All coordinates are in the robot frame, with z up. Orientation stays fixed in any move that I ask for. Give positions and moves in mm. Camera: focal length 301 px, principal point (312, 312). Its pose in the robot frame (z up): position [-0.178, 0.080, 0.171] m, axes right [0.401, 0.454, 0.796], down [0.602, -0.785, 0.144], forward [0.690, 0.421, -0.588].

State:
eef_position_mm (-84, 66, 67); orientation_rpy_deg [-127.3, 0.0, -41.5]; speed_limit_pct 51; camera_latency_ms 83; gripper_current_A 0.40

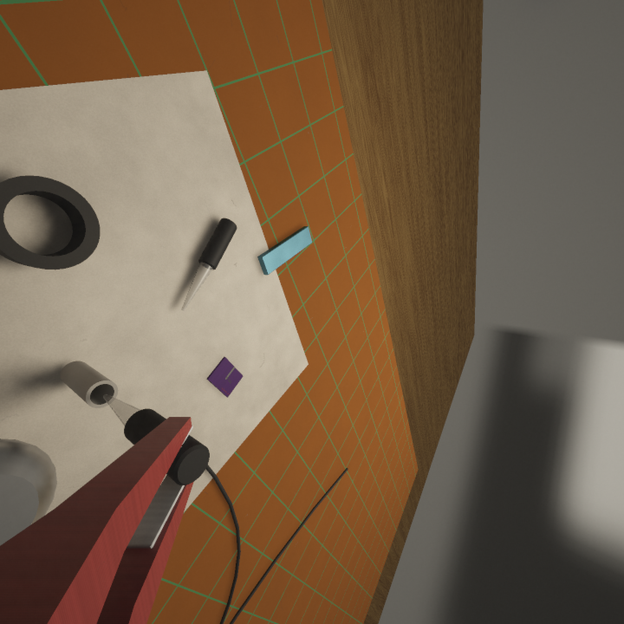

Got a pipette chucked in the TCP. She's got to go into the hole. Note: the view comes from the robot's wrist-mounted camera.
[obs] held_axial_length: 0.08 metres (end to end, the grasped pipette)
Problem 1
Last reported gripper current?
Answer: 0.40 A

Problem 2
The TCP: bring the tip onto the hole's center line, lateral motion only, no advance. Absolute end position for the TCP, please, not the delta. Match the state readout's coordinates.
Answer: (-84, 66, 67)
